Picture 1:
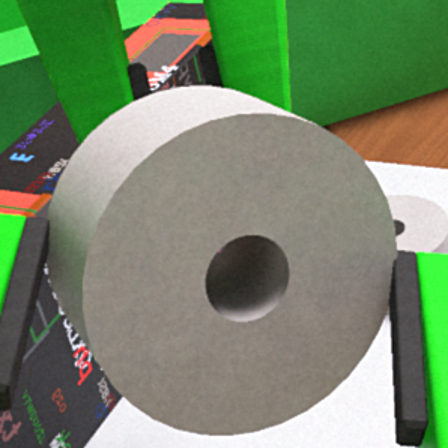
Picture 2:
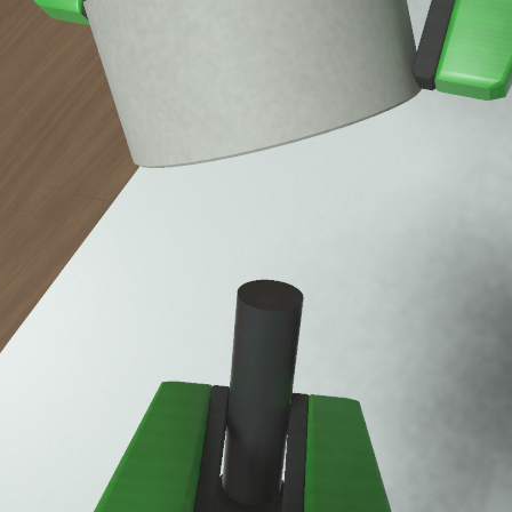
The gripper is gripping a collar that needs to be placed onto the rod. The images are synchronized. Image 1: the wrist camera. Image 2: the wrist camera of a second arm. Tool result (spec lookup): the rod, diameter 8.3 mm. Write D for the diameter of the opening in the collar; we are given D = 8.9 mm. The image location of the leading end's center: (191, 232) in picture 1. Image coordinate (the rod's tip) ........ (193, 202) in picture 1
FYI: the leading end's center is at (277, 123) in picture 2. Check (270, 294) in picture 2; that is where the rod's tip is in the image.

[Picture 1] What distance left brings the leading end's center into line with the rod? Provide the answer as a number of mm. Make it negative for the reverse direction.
0.9

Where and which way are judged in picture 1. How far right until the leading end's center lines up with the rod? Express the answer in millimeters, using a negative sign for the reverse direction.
-0.9

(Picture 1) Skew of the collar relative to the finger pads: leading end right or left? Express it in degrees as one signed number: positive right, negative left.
-22

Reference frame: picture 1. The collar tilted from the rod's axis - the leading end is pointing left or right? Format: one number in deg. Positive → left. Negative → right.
21

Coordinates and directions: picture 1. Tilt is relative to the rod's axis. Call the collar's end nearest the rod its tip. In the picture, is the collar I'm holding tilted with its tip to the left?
Yes

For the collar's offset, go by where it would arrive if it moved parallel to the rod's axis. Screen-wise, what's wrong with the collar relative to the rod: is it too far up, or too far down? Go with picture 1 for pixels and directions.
It's too far up on the screen.

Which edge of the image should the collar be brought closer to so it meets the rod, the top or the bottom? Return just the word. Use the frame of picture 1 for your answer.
bottom

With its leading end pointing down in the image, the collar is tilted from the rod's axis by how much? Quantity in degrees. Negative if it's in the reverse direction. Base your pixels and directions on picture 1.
-3

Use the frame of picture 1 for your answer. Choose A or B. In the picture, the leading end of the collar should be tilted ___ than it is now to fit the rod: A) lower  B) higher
A
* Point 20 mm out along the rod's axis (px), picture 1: (184, 239)
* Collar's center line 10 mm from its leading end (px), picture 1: (222, 257)
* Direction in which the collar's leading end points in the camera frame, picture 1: [-0.37, -0.20, 0.91]
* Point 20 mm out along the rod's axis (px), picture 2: (286, 138)
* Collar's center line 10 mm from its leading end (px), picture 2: (253, 31)
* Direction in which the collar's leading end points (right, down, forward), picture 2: [0.25, 0.90, 0.35]
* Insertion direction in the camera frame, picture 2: [-0.10, 0.87, 0.49]
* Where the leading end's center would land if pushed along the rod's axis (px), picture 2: (260, 297)
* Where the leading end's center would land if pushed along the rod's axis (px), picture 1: (199, 192)

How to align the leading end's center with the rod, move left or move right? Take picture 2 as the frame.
Right

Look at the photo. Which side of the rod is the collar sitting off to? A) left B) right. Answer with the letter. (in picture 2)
A
